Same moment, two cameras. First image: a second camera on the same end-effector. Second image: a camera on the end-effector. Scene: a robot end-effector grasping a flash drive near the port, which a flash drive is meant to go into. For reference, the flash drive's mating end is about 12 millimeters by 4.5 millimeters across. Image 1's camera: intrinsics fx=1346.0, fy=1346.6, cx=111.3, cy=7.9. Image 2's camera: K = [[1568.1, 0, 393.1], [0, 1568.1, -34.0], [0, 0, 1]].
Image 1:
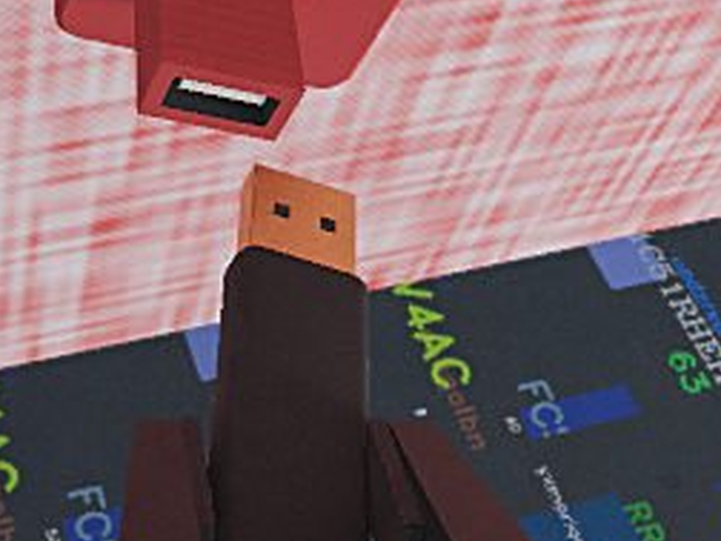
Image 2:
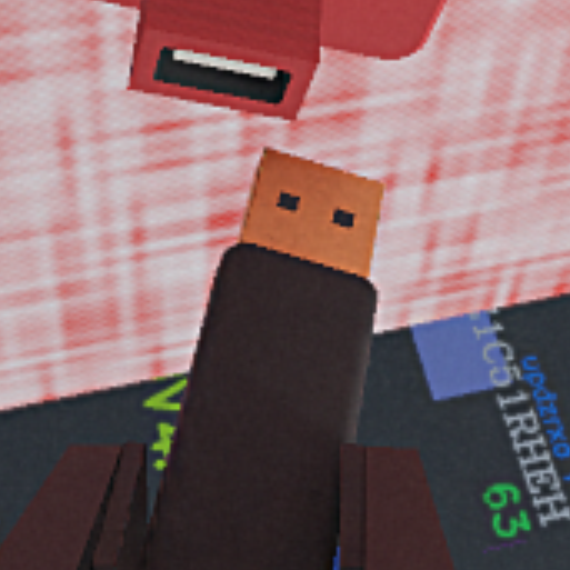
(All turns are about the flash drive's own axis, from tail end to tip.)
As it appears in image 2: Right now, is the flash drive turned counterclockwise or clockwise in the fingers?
Clockwise
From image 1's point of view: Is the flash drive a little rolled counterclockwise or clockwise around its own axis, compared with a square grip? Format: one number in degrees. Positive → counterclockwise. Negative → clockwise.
-16
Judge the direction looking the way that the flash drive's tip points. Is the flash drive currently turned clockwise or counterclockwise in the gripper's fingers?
Clockwise
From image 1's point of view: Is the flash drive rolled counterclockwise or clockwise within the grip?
Clockwise
